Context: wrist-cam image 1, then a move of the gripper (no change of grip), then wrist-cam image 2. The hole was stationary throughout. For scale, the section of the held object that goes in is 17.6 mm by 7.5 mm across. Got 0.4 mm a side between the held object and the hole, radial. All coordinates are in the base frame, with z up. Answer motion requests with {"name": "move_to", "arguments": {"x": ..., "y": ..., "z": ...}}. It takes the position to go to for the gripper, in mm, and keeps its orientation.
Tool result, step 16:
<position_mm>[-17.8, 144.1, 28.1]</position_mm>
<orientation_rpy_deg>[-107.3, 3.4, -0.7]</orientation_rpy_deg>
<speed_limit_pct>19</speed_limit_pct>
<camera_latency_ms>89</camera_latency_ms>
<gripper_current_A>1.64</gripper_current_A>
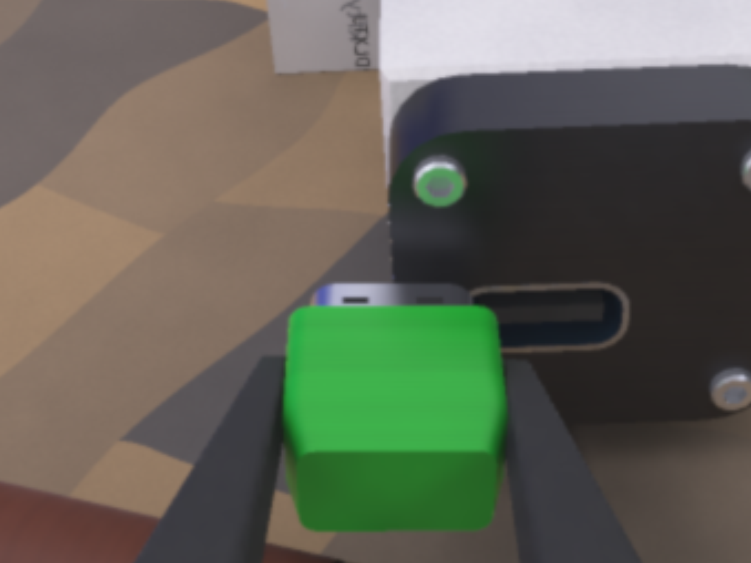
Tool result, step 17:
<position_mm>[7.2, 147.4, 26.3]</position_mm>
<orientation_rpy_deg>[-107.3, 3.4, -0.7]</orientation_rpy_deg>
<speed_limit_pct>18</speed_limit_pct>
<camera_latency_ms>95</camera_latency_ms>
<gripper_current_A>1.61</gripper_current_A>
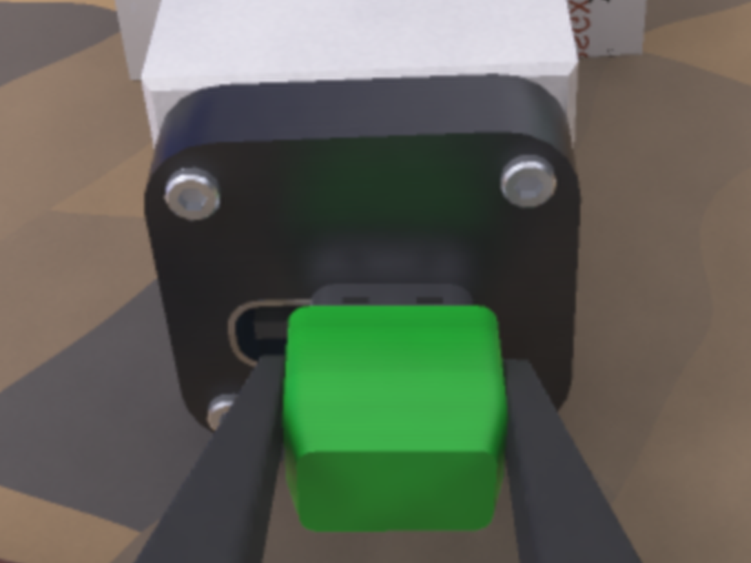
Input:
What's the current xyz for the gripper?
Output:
[7.2, 147.4, 26.3]
